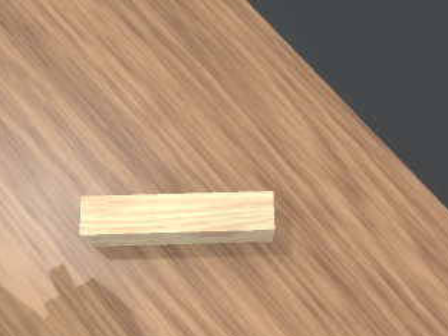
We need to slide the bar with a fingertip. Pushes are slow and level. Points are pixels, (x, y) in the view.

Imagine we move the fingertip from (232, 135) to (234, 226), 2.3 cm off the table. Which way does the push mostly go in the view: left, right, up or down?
down

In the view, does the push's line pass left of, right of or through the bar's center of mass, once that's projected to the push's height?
Right of it

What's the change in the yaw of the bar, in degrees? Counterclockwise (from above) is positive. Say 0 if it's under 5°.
-29
